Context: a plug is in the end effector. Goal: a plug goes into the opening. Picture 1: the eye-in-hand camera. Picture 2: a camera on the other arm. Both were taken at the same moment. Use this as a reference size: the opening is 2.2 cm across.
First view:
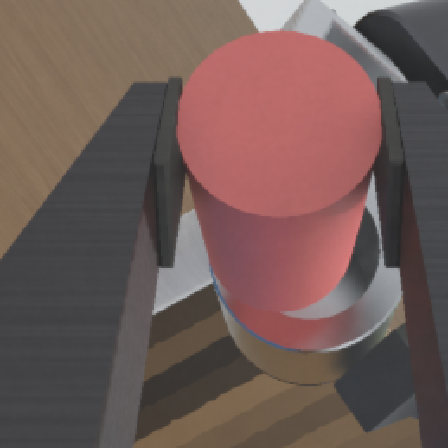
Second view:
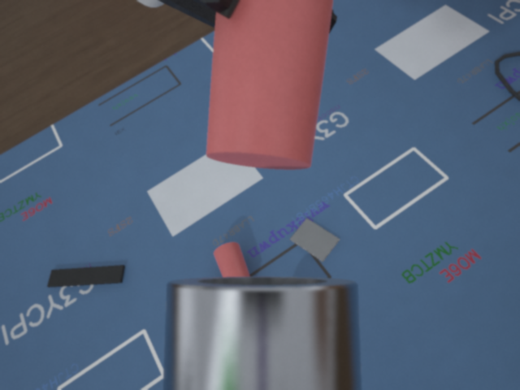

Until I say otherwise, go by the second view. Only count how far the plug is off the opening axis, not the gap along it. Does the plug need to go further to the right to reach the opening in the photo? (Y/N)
Y
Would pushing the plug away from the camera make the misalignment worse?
Yes
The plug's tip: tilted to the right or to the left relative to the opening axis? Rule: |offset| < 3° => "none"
left
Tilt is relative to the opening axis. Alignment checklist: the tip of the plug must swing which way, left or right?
right
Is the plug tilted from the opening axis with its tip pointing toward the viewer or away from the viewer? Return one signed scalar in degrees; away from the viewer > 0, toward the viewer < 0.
5
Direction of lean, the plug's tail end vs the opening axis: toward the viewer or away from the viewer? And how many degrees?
toward, 5°
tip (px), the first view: (279, 239)
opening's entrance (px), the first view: (309, 246)
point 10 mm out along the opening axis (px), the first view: (310, 231)
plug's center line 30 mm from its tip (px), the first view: (279, 145)
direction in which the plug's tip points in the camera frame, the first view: [-0.01, 0.57, 0.82]
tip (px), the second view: (258, 161)
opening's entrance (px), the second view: (262, 280)
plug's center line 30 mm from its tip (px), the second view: (273, 11)
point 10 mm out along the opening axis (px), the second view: (262, 221)
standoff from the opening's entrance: 2.21 cm
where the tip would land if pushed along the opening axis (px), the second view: (258, 278)
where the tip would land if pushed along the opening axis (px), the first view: (281, 273)
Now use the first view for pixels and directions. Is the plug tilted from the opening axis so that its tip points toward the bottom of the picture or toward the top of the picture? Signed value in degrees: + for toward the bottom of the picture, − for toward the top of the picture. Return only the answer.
8
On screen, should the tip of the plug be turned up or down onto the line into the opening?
up
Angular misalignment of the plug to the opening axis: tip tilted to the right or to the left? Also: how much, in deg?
left, 1°
